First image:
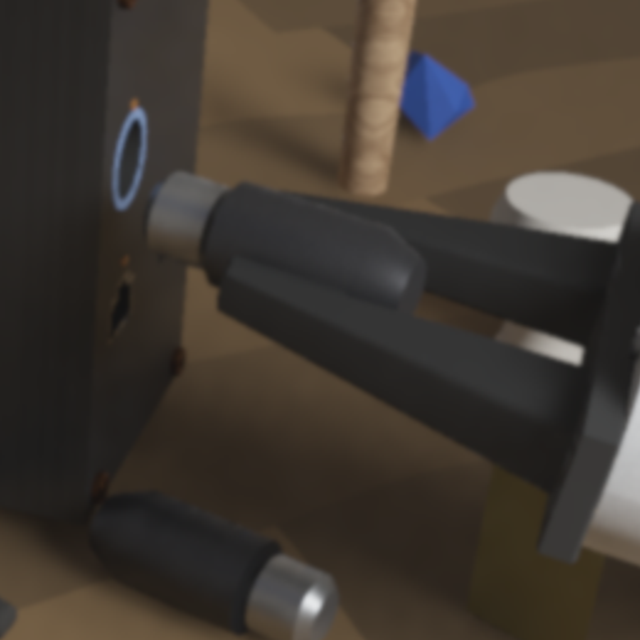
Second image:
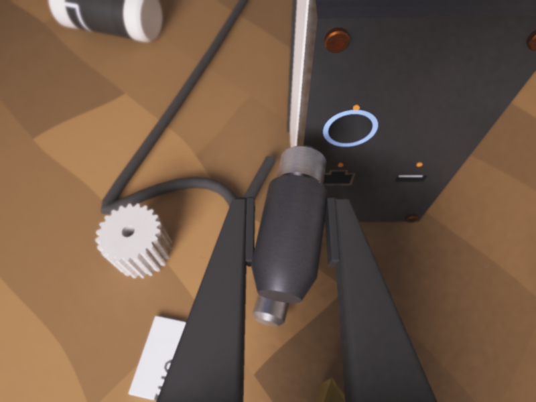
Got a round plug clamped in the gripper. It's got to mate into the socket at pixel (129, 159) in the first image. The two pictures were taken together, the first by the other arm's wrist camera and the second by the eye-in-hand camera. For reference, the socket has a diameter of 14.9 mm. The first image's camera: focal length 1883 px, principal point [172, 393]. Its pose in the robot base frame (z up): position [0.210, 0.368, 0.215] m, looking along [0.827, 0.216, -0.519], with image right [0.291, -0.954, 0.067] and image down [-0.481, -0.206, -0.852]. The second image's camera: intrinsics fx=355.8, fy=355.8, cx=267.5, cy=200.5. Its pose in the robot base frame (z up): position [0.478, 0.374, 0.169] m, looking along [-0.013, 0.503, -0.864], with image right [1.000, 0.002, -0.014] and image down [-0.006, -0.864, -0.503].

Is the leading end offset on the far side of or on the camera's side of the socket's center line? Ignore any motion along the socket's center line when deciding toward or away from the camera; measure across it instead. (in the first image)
Camera's side
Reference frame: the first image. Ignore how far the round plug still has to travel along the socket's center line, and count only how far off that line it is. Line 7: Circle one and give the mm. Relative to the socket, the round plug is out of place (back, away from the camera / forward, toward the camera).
Forward, toward the camera, 14.0 mm
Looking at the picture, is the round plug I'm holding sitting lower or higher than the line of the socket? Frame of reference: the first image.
lower
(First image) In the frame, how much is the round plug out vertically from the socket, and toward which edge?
7.6 mm, toward the bottom edge
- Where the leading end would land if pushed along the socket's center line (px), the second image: [303, 131]
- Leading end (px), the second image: [304, 154]
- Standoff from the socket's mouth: 10.1 mm
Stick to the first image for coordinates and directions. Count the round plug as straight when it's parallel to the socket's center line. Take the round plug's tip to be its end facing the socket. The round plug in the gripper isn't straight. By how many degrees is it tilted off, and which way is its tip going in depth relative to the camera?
9°, tip away from the camera
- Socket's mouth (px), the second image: [350, 129]
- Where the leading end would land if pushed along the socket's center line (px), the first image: [100, 198]
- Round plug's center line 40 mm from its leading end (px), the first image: [372, 282]
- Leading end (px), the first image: [156, 209]
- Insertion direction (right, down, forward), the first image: [-0.95, -0.21, 0.22]
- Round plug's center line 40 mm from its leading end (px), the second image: [283, 272]
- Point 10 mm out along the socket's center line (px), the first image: [183, 169]
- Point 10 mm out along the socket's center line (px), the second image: [353, 152]
